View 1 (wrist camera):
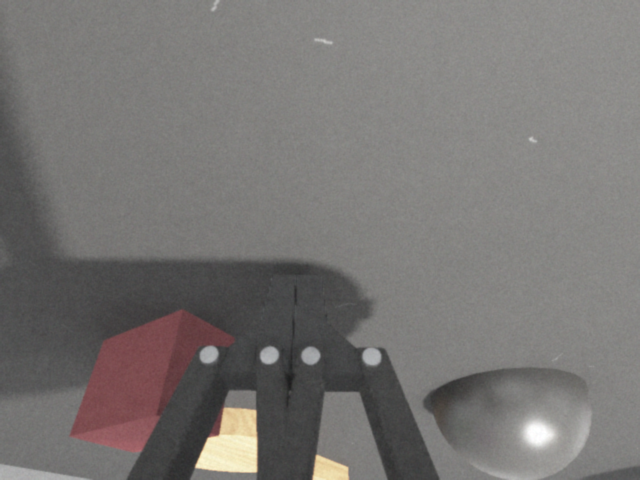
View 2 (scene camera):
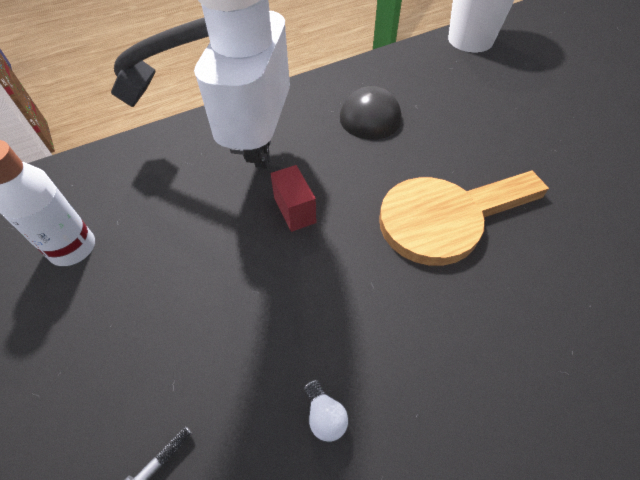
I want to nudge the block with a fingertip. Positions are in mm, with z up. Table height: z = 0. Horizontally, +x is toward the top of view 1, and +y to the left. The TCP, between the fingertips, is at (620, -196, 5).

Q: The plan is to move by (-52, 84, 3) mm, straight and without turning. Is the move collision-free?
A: No
